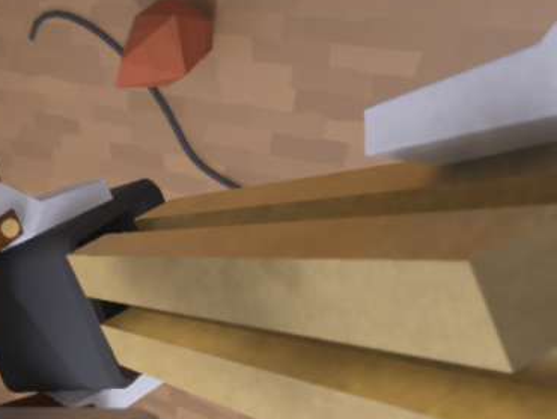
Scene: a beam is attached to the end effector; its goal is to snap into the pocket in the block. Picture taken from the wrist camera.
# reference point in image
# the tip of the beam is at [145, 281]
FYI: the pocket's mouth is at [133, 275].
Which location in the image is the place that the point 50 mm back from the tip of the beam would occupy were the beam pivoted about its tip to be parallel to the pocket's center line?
[358, 244]

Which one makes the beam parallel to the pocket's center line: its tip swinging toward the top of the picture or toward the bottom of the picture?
down

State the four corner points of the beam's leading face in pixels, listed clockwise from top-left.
[66, 255], [172, 198], [221, 307], [119, 364]

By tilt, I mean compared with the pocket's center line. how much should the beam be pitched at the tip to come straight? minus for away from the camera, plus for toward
+32°

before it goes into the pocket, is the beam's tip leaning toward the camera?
no

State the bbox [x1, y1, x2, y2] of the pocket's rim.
[76, 199, 183, 357]

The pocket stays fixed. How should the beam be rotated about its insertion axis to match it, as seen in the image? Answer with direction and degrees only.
clockwise 2 degrees

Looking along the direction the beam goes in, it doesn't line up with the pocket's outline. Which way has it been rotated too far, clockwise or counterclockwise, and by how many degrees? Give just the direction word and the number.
counterclockwise 2

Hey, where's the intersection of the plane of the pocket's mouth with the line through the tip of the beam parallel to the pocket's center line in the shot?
[113, 287]

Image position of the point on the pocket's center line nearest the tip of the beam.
[165, 269]

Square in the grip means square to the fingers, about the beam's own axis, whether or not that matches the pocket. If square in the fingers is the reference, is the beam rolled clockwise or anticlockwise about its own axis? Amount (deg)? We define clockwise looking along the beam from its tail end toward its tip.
anticlockwise, 28°

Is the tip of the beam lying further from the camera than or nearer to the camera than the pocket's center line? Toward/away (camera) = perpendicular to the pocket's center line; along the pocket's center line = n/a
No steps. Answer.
nearer

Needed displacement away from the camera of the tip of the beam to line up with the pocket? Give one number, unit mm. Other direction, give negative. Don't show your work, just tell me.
9.0

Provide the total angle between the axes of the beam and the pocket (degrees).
32°
